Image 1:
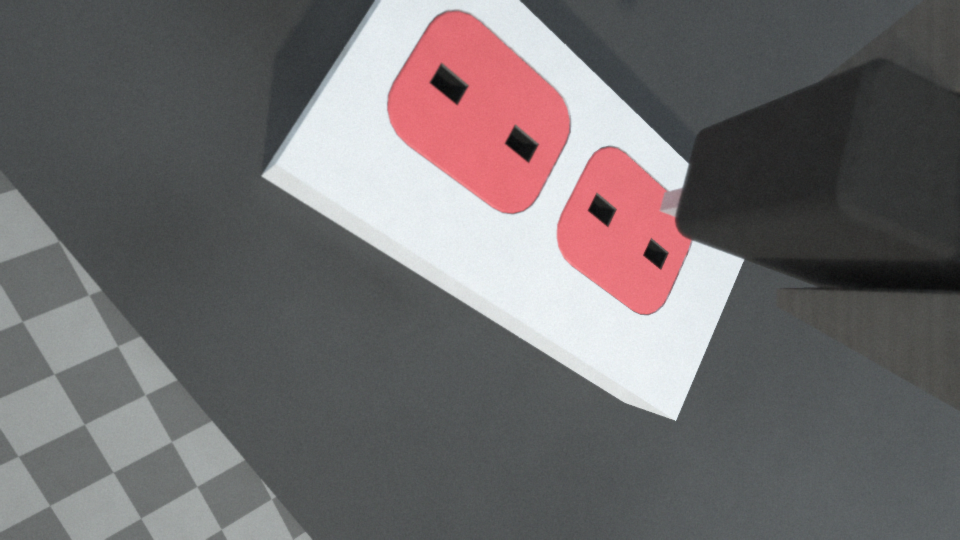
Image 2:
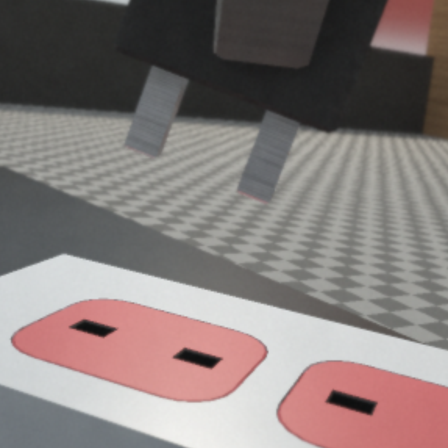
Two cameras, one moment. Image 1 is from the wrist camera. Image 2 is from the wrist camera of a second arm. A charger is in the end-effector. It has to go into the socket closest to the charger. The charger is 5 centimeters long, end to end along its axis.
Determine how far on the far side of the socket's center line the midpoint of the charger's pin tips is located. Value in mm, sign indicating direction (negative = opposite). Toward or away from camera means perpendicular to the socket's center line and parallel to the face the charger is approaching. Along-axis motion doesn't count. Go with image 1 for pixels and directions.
-5.7
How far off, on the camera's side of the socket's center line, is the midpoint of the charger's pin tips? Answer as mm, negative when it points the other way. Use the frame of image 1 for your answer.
5.7
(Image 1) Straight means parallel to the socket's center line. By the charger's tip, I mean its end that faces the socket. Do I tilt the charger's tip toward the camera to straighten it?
Yes.
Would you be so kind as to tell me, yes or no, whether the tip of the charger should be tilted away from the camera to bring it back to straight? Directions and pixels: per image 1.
No
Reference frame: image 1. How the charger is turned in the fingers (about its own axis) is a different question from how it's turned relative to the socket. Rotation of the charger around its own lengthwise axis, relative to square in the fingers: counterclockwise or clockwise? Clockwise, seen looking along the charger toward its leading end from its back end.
Clockwise
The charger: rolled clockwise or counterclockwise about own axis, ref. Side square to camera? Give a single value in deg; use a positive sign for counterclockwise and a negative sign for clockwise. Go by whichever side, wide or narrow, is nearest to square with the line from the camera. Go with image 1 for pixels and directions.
-26
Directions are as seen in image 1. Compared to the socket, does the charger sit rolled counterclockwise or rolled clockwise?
Counterclockwise
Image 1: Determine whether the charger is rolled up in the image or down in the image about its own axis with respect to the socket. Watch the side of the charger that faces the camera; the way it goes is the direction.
Down
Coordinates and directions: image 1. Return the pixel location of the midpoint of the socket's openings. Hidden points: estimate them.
(630, 232)
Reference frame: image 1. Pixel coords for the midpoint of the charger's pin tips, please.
(717, 223)
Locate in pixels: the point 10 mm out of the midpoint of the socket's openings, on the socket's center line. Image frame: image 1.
(658, 231)
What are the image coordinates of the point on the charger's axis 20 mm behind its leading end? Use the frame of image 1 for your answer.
(792, 212)
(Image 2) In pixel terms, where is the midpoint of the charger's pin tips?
(197, 174)
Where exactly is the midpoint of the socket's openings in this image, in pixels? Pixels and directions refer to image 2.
(144, 342)
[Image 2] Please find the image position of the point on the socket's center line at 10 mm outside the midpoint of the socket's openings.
(150, 290)
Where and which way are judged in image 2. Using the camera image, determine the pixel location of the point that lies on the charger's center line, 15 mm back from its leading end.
(225, 97)
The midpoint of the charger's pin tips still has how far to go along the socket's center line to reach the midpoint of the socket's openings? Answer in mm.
32.6 mm
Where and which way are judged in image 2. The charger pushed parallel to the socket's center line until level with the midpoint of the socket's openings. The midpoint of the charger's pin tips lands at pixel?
(175, 346)
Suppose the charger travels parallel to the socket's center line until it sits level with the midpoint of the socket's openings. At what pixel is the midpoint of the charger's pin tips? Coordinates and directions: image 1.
(613, 227)
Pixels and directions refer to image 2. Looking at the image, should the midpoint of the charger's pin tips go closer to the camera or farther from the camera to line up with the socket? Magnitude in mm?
0.5 mm farther
